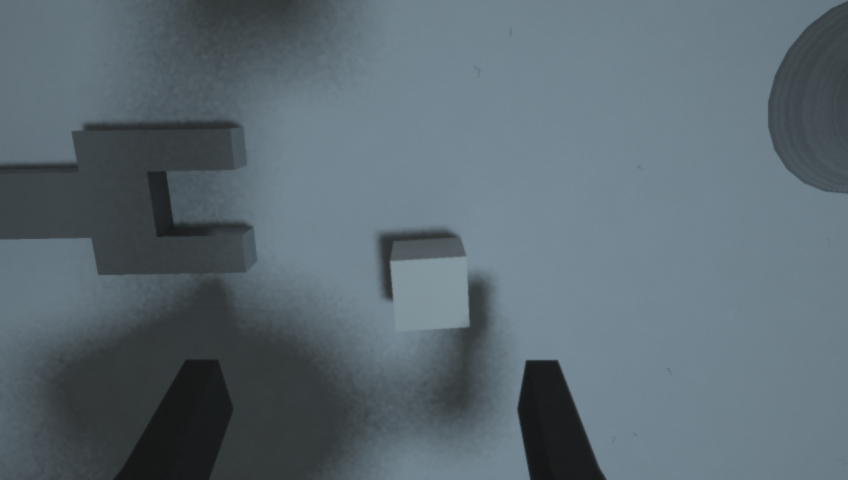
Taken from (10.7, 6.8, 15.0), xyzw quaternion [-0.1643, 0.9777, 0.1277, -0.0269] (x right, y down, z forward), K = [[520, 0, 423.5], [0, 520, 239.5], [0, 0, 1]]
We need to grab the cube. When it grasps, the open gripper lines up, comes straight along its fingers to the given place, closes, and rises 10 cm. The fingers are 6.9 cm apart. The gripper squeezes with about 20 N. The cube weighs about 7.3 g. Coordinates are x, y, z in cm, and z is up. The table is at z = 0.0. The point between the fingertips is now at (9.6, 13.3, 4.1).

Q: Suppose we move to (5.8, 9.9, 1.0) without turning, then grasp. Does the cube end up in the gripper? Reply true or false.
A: false

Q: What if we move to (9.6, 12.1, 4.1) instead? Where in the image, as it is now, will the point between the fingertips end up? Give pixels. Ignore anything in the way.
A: (389, 342)

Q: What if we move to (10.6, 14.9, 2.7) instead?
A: (322, 399)
